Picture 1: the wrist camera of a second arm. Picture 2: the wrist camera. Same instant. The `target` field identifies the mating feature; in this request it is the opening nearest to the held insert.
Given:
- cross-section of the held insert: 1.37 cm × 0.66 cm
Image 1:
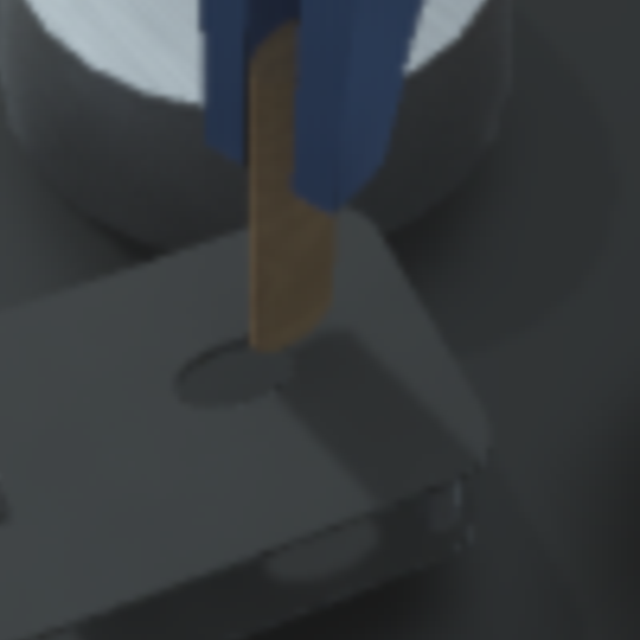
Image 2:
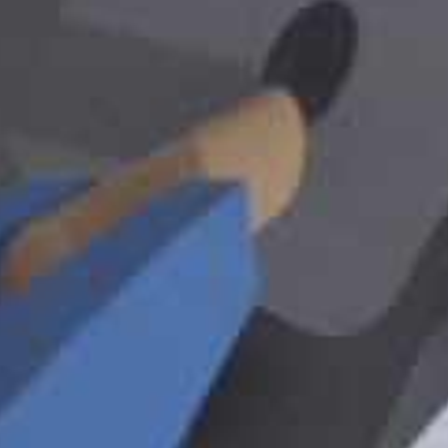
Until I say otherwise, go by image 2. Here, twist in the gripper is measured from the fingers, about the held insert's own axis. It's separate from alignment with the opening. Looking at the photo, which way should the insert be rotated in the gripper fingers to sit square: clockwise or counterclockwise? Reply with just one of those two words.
counterclockwise
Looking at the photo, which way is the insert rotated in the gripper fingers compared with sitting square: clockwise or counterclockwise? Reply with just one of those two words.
clockwise
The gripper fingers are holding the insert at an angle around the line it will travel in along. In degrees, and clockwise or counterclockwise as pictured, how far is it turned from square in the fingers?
7.3 degrees, clockwise
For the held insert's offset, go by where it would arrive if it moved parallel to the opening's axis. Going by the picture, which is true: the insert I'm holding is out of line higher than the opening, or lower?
lower
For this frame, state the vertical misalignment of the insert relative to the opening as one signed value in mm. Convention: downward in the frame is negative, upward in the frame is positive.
-8.1 mm
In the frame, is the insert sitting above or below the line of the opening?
Below
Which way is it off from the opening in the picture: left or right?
Left
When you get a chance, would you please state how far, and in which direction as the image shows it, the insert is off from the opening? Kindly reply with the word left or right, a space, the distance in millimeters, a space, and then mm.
left 2.5 mm
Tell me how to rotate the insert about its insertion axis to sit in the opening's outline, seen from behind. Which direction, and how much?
Clockwise, 23.0 degrees
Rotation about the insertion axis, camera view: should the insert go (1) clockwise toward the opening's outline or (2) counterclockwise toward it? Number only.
1
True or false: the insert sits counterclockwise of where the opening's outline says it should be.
True.
